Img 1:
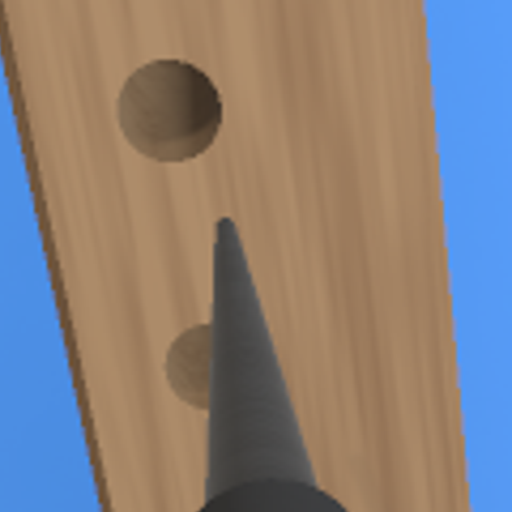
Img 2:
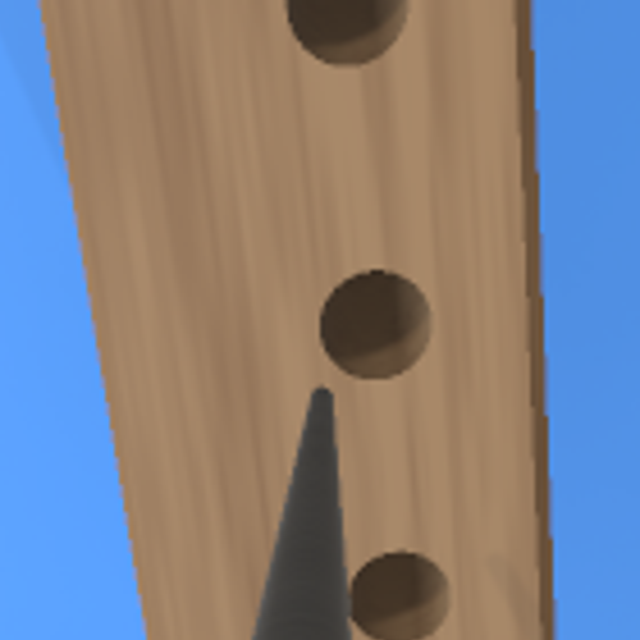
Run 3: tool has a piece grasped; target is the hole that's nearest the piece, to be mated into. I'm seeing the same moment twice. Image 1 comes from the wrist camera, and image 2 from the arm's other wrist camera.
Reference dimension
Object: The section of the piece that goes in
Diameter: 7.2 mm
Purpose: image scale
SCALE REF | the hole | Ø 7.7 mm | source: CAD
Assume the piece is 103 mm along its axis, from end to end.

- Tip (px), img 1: (225, 227)
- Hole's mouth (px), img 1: (169, 111)
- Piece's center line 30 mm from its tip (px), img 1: (254, 442)
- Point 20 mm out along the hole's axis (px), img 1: (168, 231)
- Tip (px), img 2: (321, 397)
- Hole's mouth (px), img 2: (375, 326)
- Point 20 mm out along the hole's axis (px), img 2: (382, 462)
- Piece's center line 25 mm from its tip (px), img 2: (305, 604)
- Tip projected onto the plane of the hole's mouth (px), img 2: (320, 297)
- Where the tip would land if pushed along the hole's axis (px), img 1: (222, 137)
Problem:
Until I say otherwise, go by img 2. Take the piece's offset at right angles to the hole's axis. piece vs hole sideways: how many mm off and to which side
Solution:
4 mm, left
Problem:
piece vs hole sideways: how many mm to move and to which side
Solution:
4 mm, right
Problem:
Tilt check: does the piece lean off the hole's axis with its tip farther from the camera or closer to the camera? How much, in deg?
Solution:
Closer, 1°
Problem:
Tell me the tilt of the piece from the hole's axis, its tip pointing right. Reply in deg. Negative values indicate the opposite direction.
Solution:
2
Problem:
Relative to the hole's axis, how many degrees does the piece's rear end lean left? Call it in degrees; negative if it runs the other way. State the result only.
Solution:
2
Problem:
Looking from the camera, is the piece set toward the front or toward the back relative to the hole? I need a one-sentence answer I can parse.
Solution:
It is set toward the front.
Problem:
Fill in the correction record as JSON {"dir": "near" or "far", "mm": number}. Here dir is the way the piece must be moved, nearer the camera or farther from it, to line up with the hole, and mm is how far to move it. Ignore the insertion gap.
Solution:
{"dir": "far", "mm": 2}
